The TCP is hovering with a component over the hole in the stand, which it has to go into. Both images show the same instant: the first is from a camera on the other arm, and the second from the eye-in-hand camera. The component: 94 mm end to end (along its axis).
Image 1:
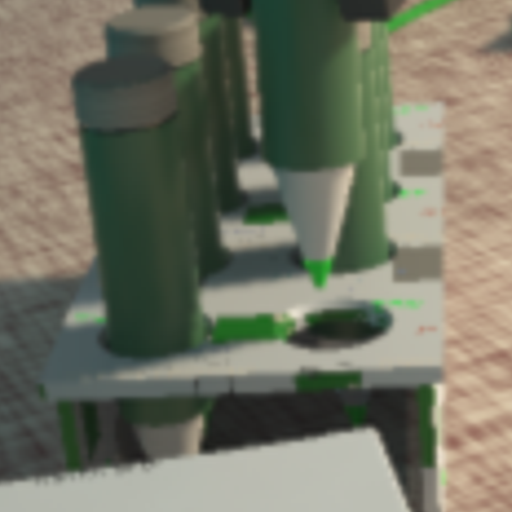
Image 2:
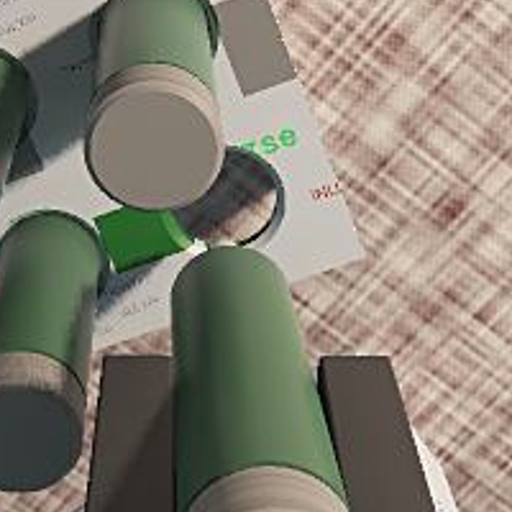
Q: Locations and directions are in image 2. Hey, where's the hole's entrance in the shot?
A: (222, 203)
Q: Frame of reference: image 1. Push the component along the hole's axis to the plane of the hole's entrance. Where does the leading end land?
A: (323, 330)
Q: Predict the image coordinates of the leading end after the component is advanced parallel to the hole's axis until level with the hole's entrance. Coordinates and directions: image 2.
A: (218, 219)
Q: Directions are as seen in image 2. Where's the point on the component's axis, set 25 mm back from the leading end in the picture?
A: (230, 301)
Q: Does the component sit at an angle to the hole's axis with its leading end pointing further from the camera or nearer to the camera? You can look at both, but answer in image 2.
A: Further
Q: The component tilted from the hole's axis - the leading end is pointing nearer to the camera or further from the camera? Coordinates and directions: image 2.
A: Further
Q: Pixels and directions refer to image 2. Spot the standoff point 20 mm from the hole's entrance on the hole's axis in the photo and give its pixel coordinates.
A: (229, 254)
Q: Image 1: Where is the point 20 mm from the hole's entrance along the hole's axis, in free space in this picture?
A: (325, 226)
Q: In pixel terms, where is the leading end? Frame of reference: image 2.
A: (220, 240)
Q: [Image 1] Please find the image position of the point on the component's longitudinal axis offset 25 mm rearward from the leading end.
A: (312, 158)
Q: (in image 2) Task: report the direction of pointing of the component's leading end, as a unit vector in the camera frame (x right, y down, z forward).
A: [0.01, -0.20, 0.98]
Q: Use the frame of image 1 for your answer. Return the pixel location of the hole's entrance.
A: (334, 323)
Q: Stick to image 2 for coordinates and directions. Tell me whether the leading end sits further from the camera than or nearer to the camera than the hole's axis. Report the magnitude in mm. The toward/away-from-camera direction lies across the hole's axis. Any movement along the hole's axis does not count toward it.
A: 2.9 mm further
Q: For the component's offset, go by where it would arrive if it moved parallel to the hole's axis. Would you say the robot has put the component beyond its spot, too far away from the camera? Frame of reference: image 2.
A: Yes
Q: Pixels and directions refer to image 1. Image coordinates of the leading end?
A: (319, 287)
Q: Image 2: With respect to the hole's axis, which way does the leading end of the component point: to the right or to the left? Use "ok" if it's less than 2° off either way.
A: ok
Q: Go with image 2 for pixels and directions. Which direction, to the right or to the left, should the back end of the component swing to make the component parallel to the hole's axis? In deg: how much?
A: 1° left
